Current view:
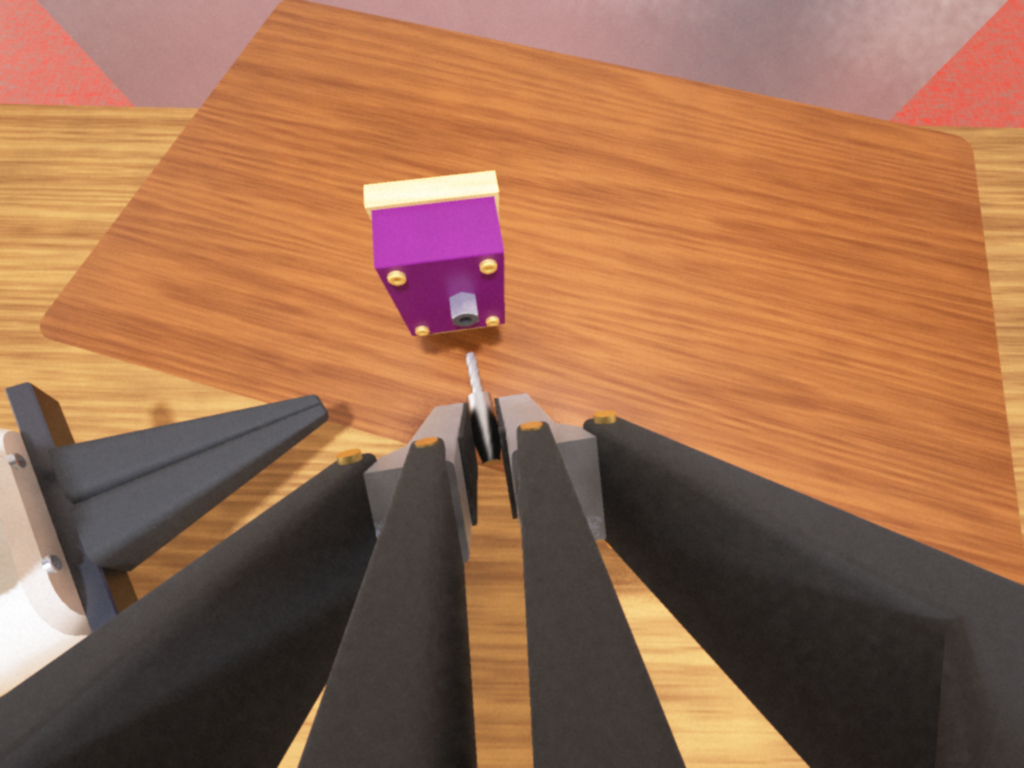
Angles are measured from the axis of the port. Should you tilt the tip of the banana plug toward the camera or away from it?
toward
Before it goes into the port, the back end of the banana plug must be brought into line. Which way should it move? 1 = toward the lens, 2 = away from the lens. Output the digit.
2
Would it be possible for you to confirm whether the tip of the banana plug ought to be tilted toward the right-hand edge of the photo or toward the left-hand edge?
It ought to be tilted toward the right-hand edge.
